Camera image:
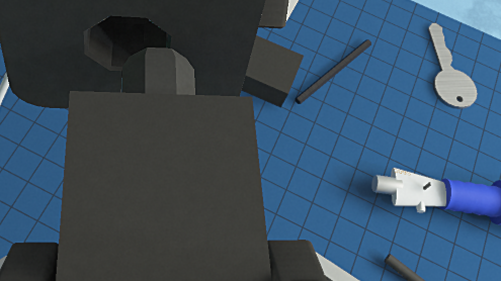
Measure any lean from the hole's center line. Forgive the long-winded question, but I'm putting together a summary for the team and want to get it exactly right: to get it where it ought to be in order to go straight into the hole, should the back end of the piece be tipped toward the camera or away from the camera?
Toward
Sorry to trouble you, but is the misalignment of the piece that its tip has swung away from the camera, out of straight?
No
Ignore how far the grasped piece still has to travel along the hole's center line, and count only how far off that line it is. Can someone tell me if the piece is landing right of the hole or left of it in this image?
It's landing right of it.
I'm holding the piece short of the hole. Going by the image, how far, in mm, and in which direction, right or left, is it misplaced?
5 mm, right
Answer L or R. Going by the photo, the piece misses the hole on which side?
R
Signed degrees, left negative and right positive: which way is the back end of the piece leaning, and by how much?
+2°
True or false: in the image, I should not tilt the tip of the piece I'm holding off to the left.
True
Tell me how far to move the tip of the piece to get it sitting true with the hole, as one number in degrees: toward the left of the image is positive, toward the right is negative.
-2°
